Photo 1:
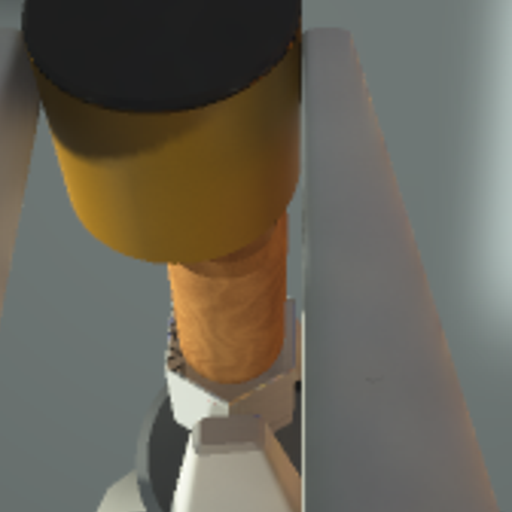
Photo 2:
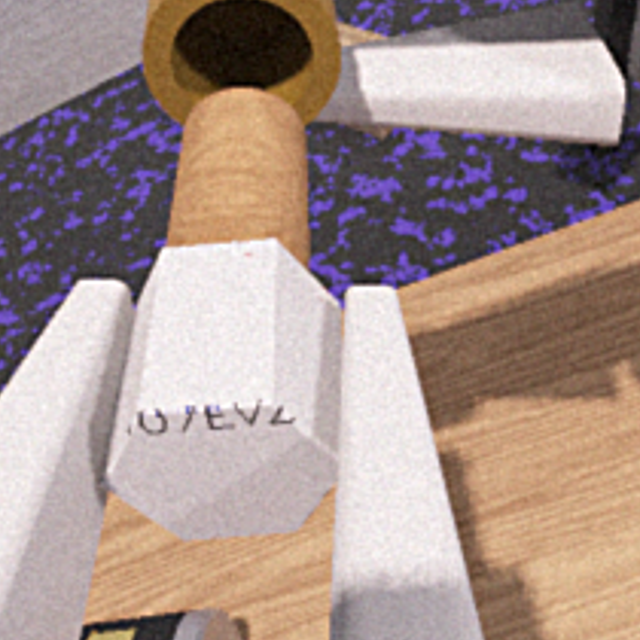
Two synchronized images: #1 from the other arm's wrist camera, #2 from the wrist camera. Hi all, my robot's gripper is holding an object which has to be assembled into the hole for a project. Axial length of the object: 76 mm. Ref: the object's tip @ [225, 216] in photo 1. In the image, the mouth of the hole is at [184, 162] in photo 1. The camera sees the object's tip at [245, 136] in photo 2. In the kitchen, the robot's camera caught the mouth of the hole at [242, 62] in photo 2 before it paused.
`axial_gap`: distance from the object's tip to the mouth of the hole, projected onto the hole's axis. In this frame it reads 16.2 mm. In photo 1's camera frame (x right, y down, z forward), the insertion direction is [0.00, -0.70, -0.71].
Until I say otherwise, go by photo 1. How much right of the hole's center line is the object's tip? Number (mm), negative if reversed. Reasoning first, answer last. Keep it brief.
Tip at [225, 216], hole at [184, 162]
Gap along the axis ≈ 16.2 mm
Pushed straight in, it lands at [219, 160]
Its miss has a component of 35.2 px right
Scale that way ≈ 6.12 px/mm
Offset = 35.2 / 6.12 = 5.8 mm
Answer: +5.8

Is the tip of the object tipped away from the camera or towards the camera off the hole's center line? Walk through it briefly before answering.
Tip at [225, 216]
50 mm back along its center line: [232, 340]
If it were straight, that would be at [237, 349]
The difference has a component of 9.6 px away from the camera
At about 4.33 px/mm, that's 9.6 / 4.33 = 2.2 mm
Its back end leans asin(2.2 / 50) = 3° that way, so its tip points towards the camera
Answer: Towards
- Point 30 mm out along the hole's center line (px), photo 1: [198, 260]
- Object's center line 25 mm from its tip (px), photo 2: [240, 221]
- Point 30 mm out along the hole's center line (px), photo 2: [244, 154]
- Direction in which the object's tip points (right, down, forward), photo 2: [-0.03, -0.67, 0.74]
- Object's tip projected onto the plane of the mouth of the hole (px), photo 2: [244, 88]

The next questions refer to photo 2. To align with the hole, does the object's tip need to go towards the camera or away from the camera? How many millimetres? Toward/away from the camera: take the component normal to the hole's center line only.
5.8 mm towards
